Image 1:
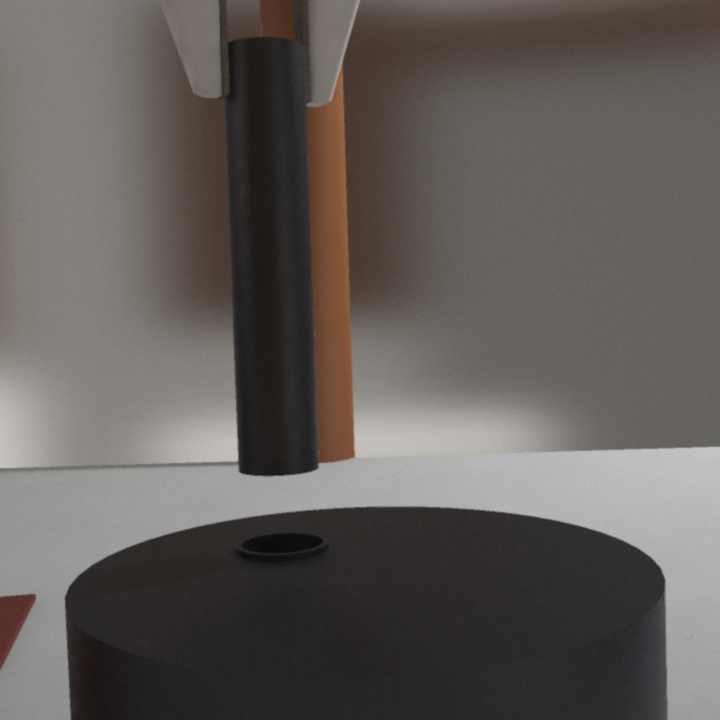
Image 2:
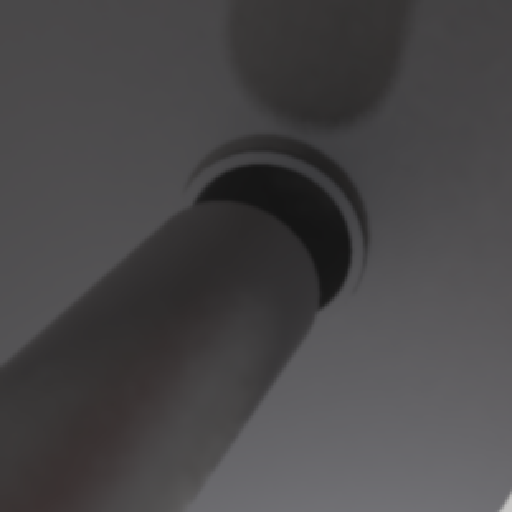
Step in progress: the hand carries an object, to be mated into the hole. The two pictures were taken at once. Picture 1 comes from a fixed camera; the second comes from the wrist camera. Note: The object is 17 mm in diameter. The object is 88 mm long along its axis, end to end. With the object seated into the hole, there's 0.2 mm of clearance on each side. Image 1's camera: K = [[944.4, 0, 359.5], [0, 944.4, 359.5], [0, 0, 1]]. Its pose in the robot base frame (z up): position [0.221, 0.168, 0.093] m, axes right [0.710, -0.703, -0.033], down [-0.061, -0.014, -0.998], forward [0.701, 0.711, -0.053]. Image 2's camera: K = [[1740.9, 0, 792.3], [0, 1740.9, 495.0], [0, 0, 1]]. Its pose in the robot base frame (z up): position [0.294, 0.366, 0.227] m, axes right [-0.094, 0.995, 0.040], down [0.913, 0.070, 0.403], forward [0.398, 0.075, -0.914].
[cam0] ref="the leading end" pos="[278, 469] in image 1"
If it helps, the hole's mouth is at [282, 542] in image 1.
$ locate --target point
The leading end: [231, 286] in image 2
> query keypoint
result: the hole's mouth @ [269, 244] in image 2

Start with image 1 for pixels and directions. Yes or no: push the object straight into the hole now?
Yes. It's lined up and straight, so slide it straight in.
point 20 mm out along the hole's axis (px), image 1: [278, 450]
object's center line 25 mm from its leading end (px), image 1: [274, 351]
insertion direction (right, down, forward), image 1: [0.03, 1.00, 0.05]
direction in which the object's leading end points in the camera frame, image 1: [0.03, 1.00, 0.06]
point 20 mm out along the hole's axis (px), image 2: [220, 300]
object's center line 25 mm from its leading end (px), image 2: [155, 372]
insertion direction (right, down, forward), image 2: [-0.04, -0.40, 0.91]
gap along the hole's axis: 15.9 mm
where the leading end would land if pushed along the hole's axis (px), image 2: [269, 242]
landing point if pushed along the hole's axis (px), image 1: [281, 543]
